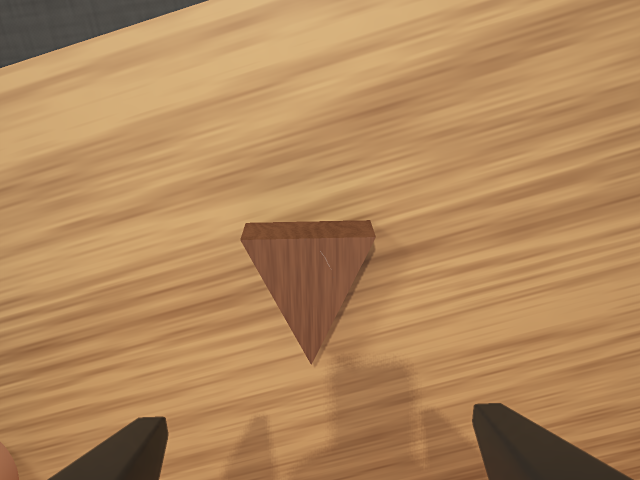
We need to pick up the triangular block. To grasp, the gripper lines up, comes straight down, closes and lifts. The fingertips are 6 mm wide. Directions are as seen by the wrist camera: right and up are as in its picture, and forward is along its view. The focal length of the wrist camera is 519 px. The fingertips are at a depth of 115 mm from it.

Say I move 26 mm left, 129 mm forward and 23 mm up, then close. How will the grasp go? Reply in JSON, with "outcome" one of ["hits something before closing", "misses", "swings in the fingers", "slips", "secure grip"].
{"outcome": "hits something before closing"}

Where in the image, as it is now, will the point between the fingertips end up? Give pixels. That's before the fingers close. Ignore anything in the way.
(264, 276)

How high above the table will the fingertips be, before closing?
6 mm
